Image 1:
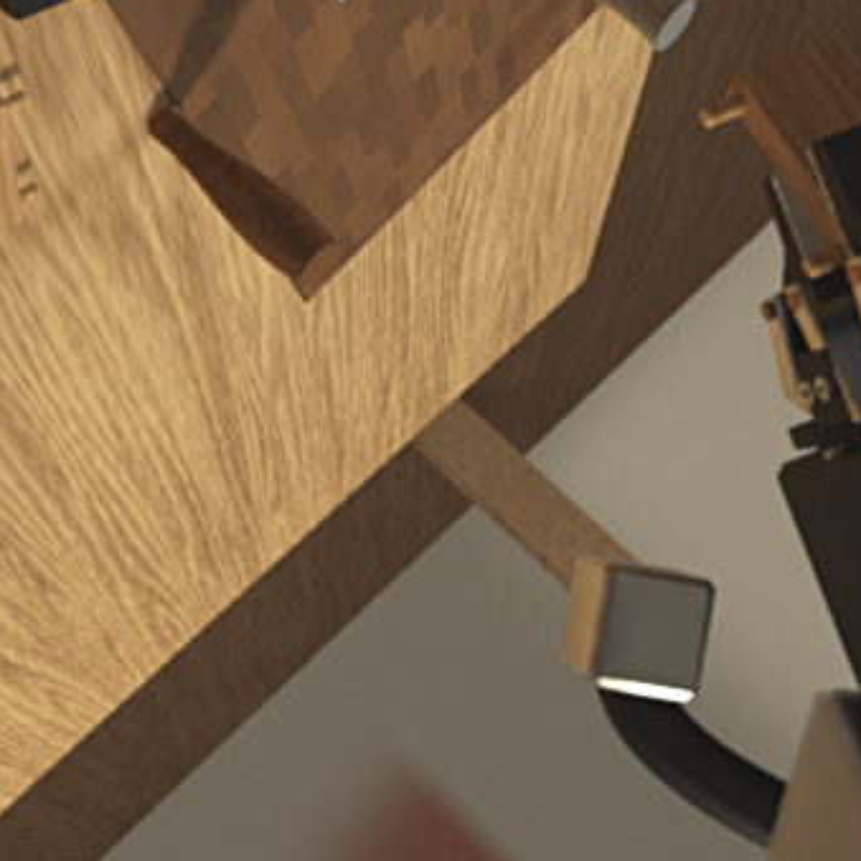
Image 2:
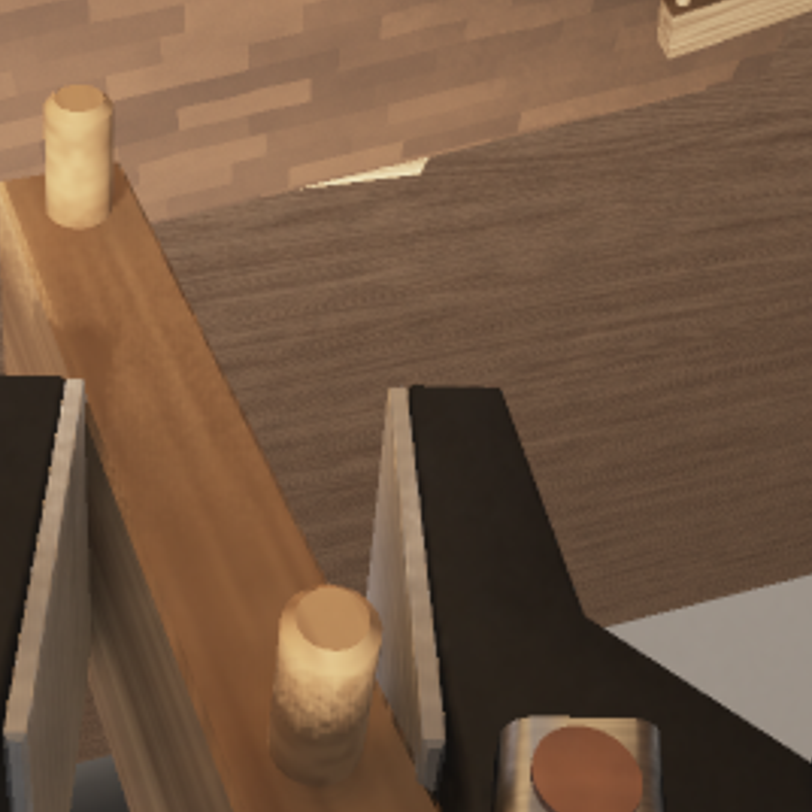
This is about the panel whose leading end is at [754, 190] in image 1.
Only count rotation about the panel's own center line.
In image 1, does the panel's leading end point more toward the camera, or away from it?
toward

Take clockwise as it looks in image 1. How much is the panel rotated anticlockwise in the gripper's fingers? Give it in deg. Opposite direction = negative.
21

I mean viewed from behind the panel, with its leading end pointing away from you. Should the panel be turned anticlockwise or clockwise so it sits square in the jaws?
anticlockwise
